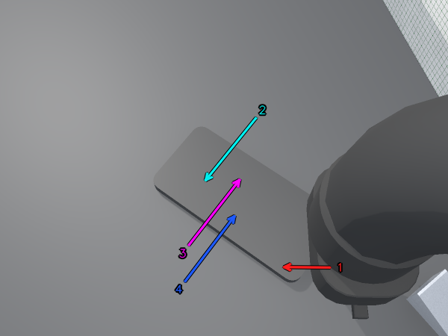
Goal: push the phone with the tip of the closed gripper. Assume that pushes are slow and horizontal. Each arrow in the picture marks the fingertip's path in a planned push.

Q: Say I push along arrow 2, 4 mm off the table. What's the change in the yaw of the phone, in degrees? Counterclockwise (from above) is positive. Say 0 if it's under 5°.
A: 29

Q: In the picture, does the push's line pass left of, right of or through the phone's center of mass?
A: Left of it

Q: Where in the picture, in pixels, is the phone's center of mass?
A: (243, 200)

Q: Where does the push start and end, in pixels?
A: From (255, 118) to (205, 179)
